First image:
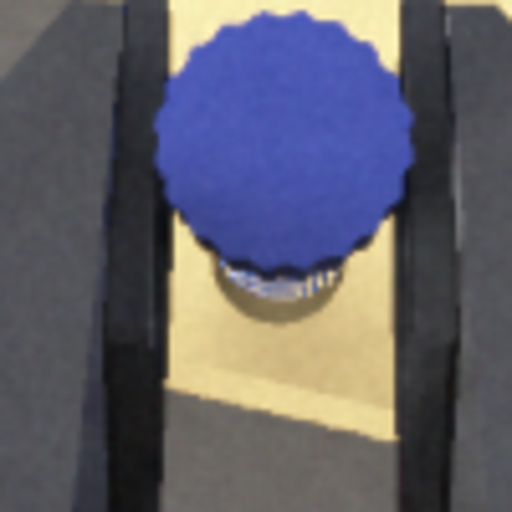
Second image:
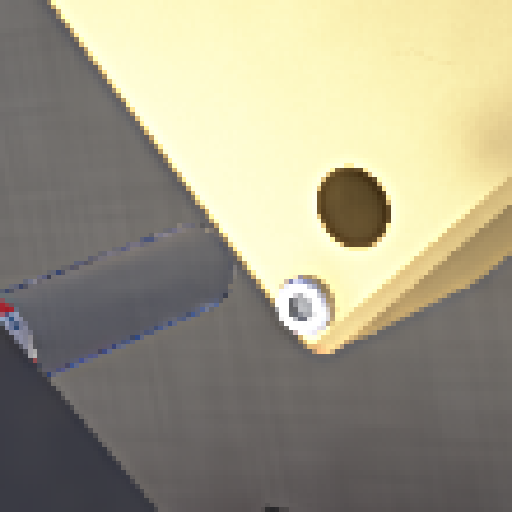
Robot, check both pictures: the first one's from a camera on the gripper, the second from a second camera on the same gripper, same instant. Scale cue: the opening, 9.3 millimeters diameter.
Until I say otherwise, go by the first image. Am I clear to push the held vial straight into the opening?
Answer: Yes. It's lined up and straight, so guide it straight in.
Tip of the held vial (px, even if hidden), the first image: (283, 228)
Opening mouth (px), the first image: (278, 255)
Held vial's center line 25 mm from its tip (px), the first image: (283, 199)
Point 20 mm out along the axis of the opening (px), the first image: (278, 238)
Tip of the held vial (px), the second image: (201, 264)
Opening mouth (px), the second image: (352, 208)
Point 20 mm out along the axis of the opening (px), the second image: (247, 249)
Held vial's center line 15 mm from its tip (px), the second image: (105, 302)
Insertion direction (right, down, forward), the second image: [0.70, -0.20, 0.69]
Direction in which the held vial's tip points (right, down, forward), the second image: [0.70, -0.20, 0.69]
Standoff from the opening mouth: 28 mm
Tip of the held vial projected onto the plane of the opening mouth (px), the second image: (353, 205)
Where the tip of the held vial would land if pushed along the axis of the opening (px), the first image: (282, 253)
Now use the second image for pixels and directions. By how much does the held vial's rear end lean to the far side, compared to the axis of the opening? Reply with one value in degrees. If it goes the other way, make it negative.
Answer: 0
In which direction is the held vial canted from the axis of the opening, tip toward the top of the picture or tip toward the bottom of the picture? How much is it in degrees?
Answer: 0 degrees
